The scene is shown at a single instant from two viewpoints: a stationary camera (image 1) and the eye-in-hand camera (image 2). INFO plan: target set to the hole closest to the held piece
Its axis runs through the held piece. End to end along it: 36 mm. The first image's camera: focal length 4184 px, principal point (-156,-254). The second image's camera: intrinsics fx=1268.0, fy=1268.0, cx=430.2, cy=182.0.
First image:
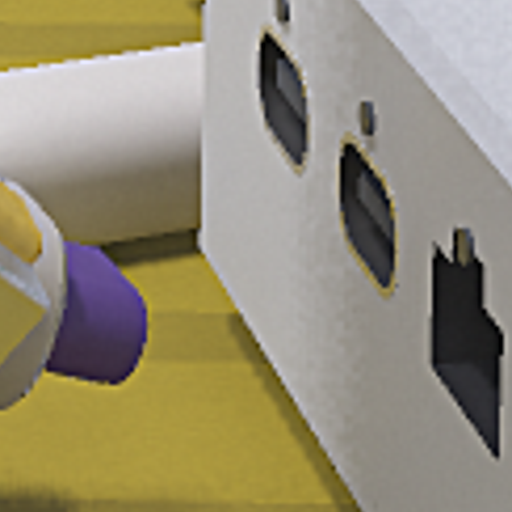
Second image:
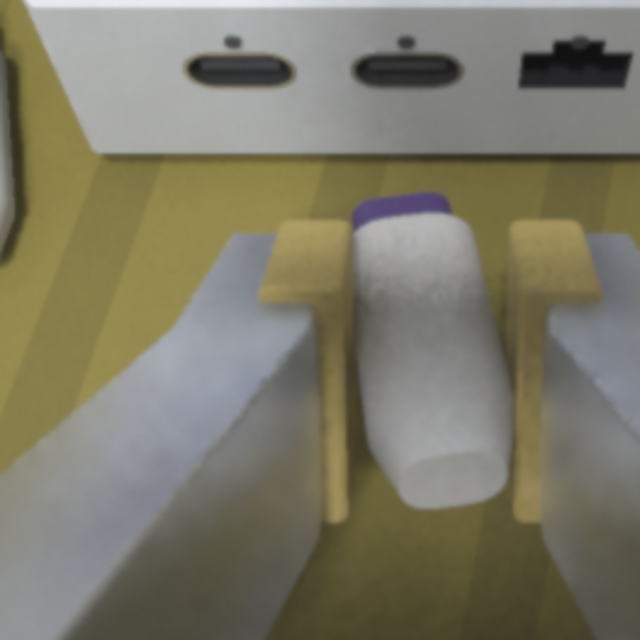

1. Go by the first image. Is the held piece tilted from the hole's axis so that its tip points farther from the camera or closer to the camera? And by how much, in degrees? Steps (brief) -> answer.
If it were straight, the held piece would be seen about 78° from end-on
It's seen about 63° from end-on
Its back end leans 78 - 63 = 15° closer to the camera, so its tip points farther from the camera
So: 15 degrees farther

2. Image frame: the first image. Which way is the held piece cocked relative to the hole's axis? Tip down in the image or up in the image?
down

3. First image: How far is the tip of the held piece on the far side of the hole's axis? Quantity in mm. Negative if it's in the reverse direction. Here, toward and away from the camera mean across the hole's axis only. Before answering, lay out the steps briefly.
The first image: tip at (108,316), hole at (367,214)
The second image: tip at (401,212), hole at (407,70)
Let g be the gap along the axis, d the offset away from the first image's camera, and s the offset downward in the first image
s ≈ 4.8 mm
In the first image it looks 15.4 mm out along the axis: 0.96 g + 0.27 d = 15.4
In the second image it looks -0.5 mm across the axis (right is positive): -0.91 d + 0.42 s = -0.5
Solving: g = 15.3 mm, d = 2.8 mm
So: 2.8

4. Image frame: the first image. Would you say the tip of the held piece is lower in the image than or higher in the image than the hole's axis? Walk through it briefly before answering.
Tip at (108,316), hole at (367,214)
Gap along the axis ≈ 15.2 mm
Pushed straight in, it lands at (361,297)
Its miss has a component of 82.8 px down in the image
Scale that way ≈ 17.43 px/mm
Offset = 82.8 / 17.43 = 4.8 mm
So: lower

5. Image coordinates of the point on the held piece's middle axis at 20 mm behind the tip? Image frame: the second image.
(427,347)

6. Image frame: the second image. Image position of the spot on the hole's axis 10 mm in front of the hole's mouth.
(406,147)

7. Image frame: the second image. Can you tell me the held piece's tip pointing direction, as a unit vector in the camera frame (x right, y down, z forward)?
[-0.15, -0.65, 0.74]

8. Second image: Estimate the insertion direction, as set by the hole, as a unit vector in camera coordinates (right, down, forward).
[0.00, -0.87, 0.49]

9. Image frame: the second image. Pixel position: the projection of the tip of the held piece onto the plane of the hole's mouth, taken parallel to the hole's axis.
(402,97)
